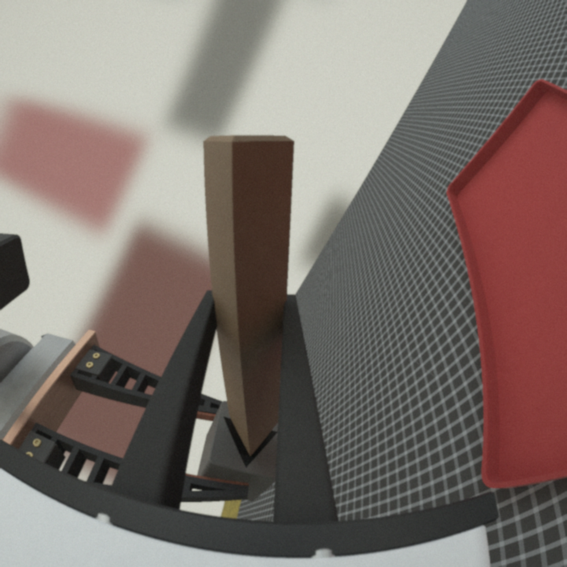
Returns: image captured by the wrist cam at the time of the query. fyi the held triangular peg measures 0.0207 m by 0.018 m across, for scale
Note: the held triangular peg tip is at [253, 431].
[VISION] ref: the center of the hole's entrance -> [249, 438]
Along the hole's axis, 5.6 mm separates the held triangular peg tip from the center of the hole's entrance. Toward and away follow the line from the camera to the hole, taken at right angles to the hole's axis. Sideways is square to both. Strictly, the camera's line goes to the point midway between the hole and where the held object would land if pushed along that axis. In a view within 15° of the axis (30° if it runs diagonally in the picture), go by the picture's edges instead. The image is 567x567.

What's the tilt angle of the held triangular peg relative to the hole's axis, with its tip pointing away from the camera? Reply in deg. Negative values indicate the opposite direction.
+12
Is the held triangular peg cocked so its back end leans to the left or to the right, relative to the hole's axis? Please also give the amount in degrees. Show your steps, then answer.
Tip at [253, 431]
50 mm back along its center line: [247, 334]
If it were straight, that would be at [312, 340]
The difference has a component of 56.2 px to the left
At about 3.57 px/mm, that's 56.2 / 3.57 = 15.7 mm
Its back end leans asin(15.7 / 50) = 18° that way, so its tip points to the right
=> Left, 18 deg
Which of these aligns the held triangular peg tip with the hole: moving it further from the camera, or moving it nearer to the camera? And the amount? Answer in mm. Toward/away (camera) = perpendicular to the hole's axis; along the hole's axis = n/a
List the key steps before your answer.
Tip at [253, 431], hole at [249, 438]
Gap along the axis ≈ 5.6 mm
Pushed straight in, it lands at [248, 437]
Its miss has a component of 0.1 px further from the camera
Scale that way ≈ 1.93 px/mm
Offset = 0.1 / 1.93 = 0.1 mm
=> Nearer, 0.1 mm
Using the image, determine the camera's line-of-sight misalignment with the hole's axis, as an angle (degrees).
36 deg
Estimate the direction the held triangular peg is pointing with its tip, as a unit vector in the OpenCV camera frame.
[-0.04, 0.87, 0.49]
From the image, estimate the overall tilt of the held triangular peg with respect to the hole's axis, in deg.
22 deg
